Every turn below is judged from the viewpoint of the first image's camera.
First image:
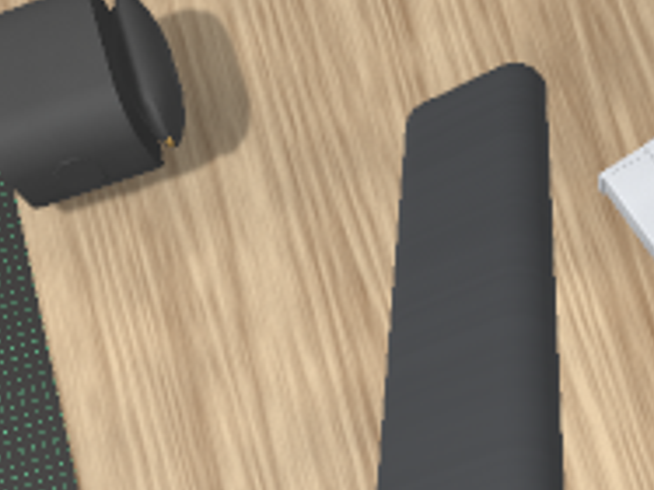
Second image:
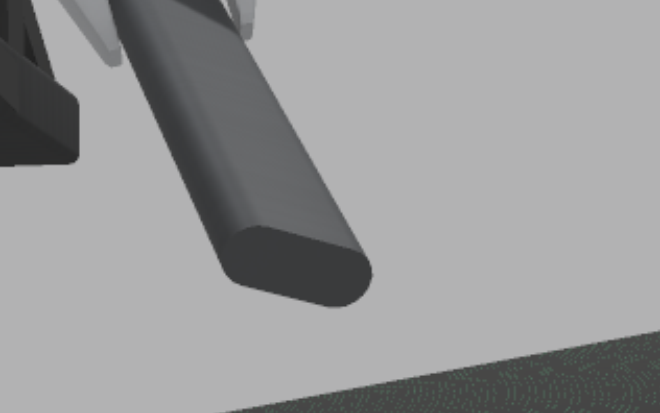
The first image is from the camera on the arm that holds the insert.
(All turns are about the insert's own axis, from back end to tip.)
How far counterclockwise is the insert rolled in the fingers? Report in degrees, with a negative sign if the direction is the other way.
+30
